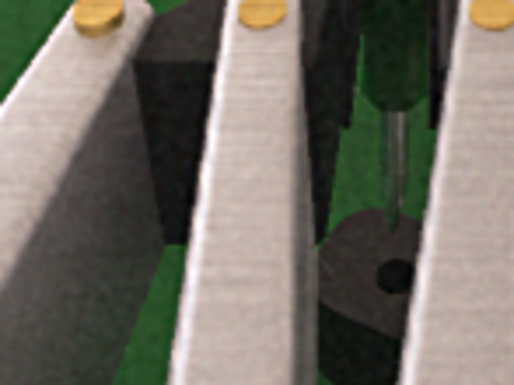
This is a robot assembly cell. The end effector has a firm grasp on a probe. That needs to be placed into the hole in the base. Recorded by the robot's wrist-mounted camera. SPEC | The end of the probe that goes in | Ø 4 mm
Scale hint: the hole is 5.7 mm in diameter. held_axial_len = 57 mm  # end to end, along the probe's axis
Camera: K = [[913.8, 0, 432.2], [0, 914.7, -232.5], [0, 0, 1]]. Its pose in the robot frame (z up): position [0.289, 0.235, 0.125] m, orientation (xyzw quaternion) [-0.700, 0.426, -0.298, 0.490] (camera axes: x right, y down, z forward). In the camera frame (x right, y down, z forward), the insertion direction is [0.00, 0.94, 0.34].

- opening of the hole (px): (396, 276)
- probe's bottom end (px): (392, 231)
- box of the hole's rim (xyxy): [375, 258, 416, 294]
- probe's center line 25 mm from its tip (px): (395, 39)
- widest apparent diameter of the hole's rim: 41 px
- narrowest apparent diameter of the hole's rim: 35 px
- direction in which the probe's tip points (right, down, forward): [-0.01, 1.00, -0.06]
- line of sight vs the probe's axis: 67°
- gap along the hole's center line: 1.1 cm
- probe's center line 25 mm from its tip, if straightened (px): (389, 75)
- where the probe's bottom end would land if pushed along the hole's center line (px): (393, 294)
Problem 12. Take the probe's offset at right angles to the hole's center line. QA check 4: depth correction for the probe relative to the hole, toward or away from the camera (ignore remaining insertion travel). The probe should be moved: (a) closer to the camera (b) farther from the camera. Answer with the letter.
b
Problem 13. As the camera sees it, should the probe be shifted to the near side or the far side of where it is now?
the far side
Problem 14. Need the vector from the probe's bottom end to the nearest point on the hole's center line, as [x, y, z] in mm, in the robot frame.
[2.6, 1.1, 0.0]
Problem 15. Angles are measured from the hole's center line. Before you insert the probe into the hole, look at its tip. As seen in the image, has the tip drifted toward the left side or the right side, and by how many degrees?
The left side, 2 degrees
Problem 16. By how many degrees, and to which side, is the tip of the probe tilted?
2° to the left
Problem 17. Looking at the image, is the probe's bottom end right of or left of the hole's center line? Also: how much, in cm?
0.0 cm
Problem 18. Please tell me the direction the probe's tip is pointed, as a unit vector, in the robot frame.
[-0.36, -0.17, -0.92]
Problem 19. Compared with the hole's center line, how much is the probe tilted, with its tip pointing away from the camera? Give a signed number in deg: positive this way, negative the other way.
-23
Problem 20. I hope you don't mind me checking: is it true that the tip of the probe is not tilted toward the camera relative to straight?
No
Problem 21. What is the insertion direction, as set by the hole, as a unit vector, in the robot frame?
[0.00, 0.00, -1.00]
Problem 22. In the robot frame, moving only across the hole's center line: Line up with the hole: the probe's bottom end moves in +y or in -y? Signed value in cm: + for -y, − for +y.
-0.1
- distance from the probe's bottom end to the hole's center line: 0.3 cm
